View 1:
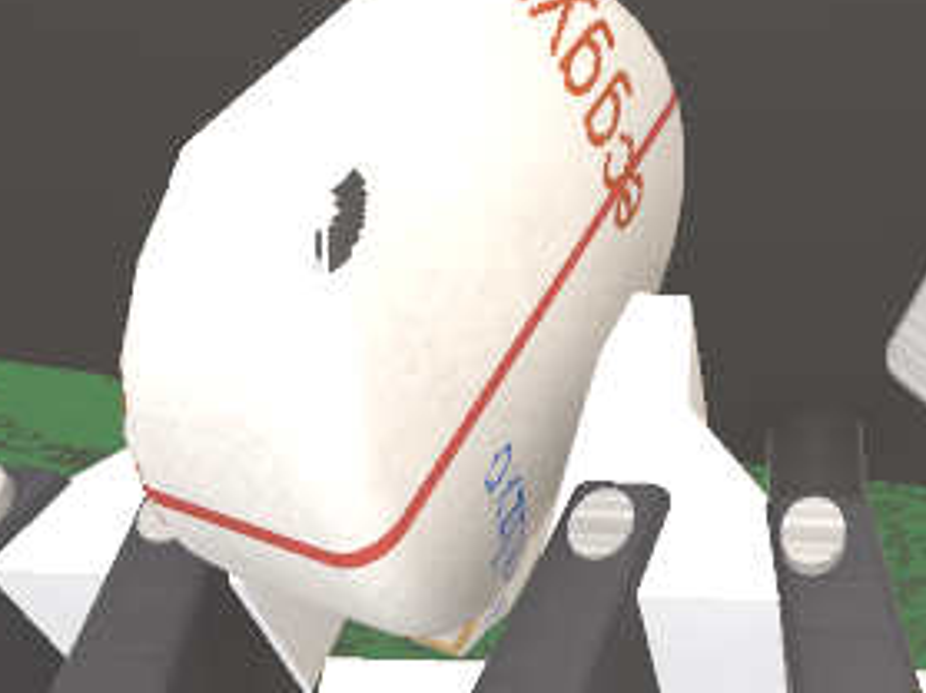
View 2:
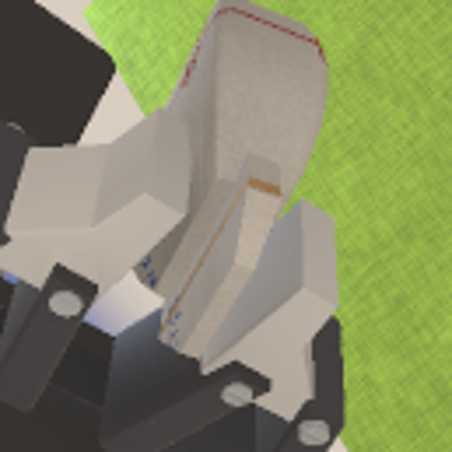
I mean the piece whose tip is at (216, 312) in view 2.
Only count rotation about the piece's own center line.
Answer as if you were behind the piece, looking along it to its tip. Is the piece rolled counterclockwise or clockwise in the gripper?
Clockwise
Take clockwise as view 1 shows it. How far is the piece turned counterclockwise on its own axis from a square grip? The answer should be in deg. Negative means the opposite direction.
-14
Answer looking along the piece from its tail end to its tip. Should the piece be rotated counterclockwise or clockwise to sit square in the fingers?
Counterclockwise
